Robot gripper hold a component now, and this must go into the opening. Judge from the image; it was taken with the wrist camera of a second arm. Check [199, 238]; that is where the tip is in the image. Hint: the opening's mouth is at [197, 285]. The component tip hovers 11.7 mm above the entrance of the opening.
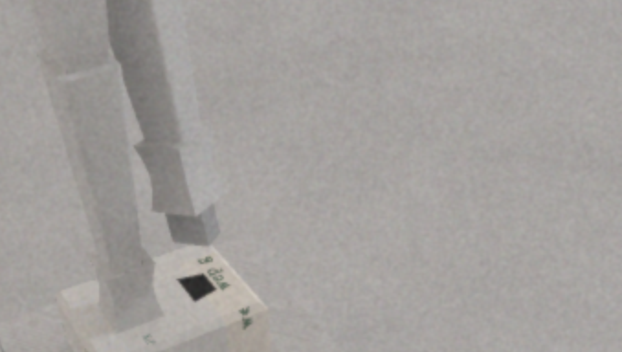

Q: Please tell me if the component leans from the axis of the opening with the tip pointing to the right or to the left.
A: right
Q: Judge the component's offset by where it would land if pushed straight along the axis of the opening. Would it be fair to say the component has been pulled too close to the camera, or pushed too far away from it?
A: pulled
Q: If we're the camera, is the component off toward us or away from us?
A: toward us
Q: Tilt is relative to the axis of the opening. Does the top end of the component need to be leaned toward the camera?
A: Yes
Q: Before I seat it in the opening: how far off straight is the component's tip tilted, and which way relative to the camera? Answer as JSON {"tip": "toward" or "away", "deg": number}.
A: {"tip": "toward", "deg": 9.8}
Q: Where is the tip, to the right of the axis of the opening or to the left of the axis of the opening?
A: right
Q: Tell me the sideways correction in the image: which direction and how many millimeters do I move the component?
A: Left, 1.2 mm
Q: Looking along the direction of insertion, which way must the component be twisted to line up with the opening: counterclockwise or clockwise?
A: clockwise
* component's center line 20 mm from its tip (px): [167, 112]
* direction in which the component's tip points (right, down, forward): [0.19, 0.82, 0.53]
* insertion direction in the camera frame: [0.07, 0.74, 0.67]
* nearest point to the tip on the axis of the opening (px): [189, 227]
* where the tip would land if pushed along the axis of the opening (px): [207, 297]
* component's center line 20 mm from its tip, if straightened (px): [183, 118]
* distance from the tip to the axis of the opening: 3.6 mm
